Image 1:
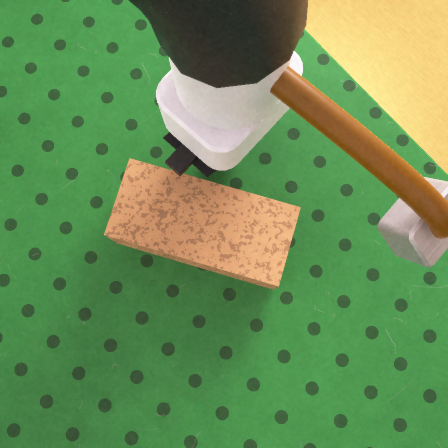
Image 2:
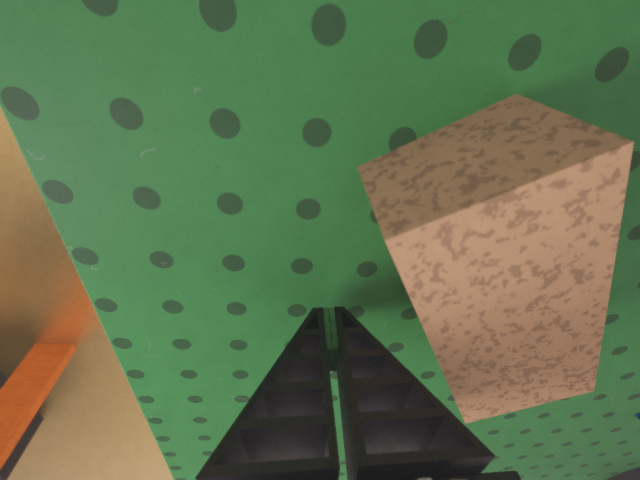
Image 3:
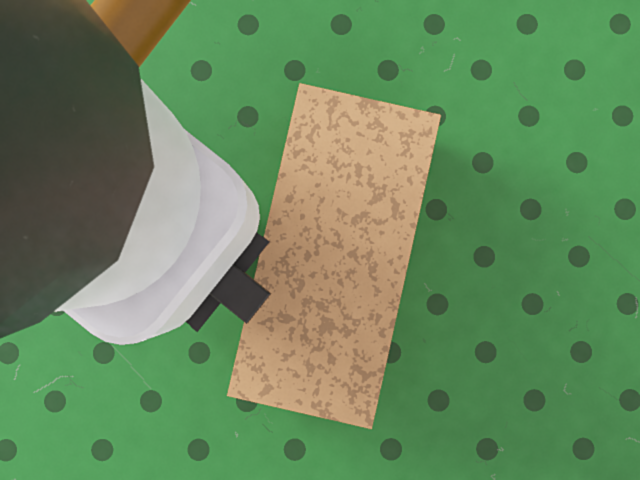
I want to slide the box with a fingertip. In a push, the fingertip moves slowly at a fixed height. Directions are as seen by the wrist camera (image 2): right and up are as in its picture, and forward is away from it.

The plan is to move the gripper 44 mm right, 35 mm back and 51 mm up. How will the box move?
It slides, and turns clockwise by about 35° (seen from above).

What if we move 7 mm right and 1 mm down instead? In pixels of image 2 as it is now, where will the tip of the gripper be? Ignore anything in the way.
(344, 321)

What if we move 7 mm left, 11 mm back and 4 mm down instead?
(312, 336)
